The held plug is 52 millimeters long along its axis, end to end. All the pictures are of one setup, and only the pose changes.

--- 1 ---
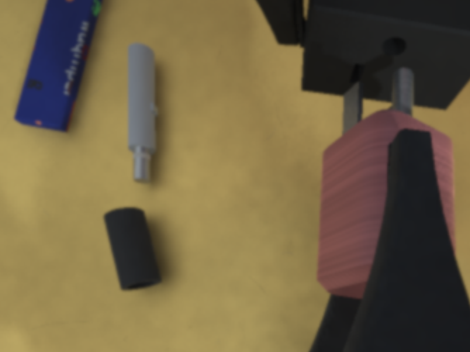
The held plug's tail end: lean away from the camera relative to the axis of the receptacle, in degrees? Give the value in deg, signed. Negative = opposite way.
-3
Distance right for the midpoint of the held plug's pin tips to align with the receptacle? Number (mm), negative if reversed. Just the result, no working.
0.0
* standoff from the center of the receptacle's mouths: 6.2 mm

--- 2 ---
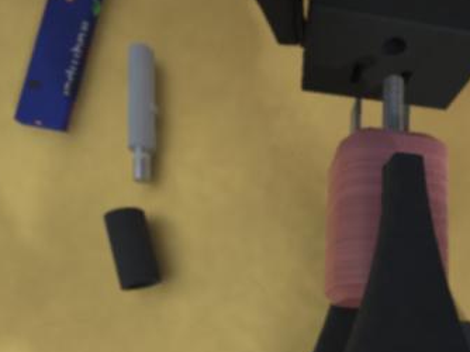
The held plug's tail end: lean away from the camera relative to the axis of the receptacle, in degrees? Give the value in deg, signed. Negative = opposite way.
0
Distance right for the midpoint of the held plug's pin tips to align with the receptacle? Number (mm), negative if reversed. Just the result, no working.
0.0
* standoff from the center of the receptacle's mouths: 8.8 mm
